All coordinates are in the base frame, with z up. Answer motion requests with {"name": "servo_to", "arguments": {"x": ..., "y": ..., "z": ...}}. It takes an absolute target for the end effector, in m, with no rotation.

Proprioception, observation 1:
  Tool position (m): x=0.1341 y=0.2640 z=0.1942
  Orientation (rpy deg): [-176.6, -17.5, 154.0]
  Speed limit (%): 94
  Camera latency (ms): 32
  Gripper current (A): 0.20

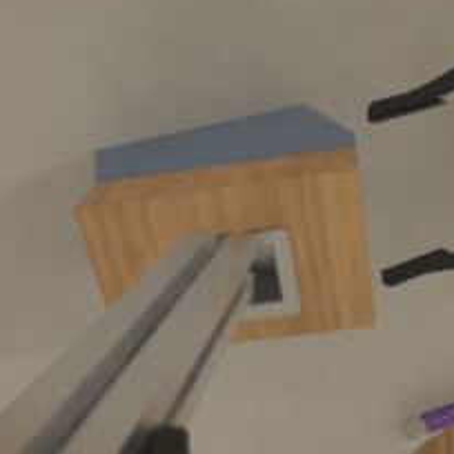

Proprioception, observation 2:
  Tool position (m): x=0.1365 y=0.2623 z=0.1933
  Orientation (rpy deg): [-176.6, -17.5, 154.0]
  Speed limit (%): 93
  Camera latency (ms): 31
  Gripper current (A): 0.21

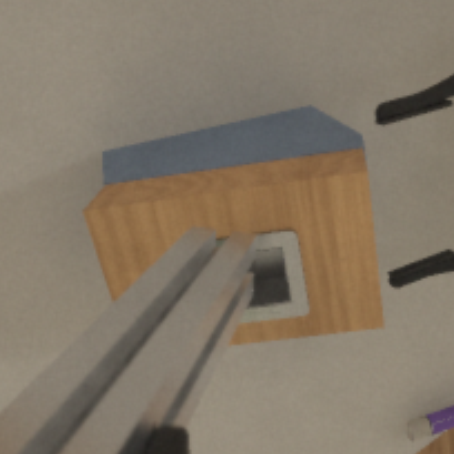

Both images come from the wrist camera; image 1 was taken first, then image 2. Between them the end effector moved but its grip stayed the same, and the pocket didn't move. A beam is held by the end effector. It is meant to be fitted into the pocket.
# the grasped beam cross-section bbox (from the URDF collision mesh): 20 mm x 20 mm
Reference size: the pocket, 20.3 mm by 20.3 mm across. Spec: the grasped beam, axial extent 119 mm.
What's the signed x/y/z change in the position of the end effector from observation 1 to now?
x=0.0024 y=-0.0017 z=-0.0009
